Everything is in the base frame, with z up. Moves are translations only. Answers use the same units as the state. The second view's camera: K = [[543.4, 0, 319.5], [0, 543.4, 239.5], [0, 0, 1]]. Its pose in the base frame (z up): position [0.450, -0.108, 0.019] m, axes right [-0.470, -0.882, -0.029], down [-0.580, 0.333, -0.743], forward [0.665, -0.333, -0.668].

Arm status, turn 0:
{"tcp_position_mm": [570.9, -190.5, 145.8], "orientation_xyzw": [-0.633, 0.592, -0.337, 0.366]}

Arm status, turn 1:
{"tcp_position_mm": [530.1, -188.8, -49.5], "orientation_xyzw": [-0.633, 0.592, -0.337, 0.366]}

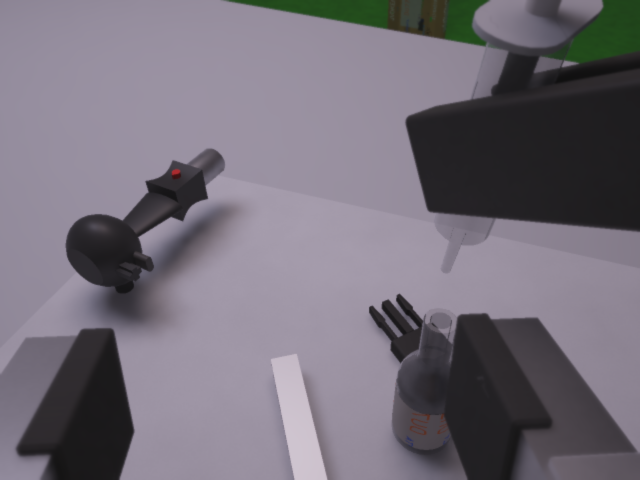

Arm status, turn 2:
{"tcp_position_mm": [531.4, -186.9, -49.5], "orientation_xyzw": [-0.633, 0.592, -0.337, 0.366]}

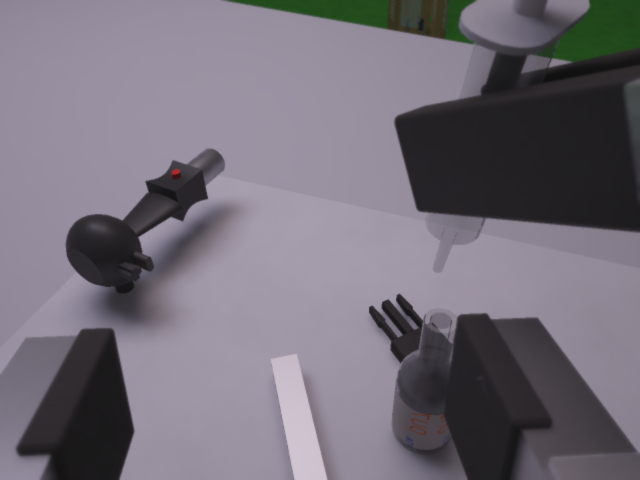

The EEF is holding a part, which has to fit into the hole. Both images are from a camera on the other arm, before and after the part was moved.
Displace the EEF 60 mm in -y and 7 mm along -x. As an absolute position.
[524.4, -246.9, -49.5]
